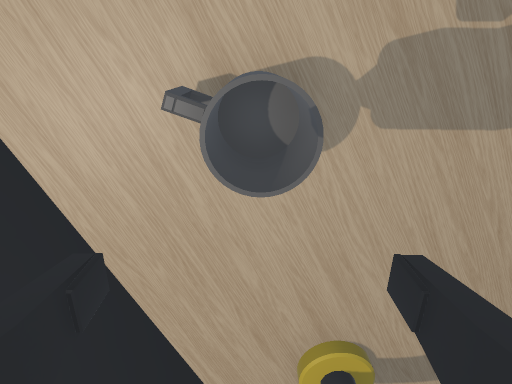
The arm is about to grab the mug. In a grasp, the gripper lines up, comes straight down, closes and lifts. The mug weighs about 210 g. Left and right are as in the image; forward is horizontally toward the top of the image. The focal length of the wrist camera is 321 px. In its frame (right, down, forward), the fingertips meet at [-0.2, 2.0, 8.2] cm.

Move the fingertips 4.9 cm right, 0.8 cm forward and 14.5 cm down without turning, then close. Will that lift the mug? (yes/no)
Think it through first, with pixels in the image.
Open fingertips: [269, 129] and [377, 130]
Their height above the table: 7.1 cm
Way in: clear.
The fingers overlap it by 1.7 cm from their tips.
Width at the pads: 0.4 cm
Once gripped, the pads press on it head-on.
Weight: about 210 g
Center of mass: [252, 123], 4.2 cm horizontally from the middle of where it's gripped
The pads can hold that.
Answer: yes
